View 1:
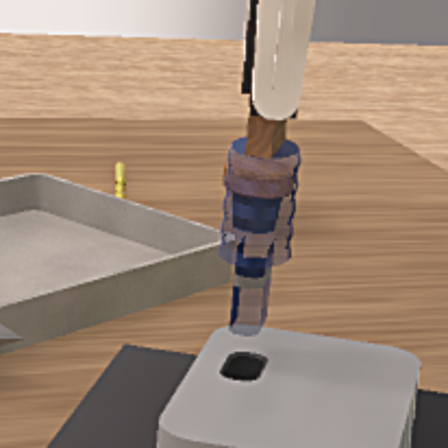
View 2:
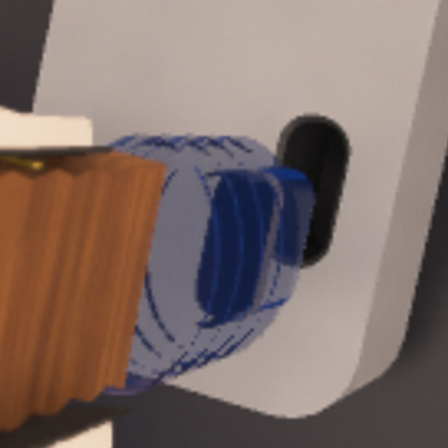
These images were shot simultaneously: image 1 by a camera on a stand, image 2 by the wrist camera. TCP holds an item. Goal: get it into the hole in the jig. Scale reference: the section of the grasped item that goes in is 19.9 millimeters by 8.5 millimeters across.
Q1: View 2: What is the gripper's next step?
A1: Shift the item 6 mm toward the top of the picture and 1 mm to the near side. Then guide it straight in.

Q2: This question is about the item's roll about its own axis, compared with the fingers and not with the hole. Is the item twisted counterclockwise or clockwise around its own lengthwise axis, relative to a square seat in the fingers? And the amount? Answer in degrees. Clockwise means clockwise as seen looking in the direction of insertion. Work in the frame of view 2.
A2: 16° clockwise

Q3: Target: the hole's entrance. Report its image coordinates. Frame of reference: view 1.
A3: (244, 366)

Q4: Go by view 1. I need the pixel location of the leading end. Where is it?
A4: (248, 324)

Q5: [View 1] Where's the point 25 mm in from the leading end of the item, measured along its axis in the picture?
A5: (256, 241)

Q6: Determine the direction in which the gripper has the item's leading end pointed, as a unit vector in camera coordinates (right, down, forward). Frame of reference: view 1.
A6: [-0.12, 0.96, 0.27]

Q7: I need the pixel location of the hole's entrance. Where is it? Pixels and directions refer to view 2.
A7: (304, 191)

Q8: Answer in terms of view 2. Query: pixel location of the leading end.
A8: (278, 237)

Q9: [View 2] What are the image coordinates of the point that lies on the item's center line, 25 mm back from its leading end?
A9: (211, 250)

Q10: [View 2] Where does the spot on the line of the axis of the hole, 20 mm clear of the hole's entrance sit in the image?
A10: (256, 196)

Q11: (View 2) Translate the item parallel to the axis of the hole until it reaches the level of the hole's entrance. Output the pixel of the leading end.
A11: (302, 232)

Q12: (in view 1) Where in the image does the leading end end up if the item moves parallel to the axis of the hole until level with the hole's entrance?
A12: (244, 358)
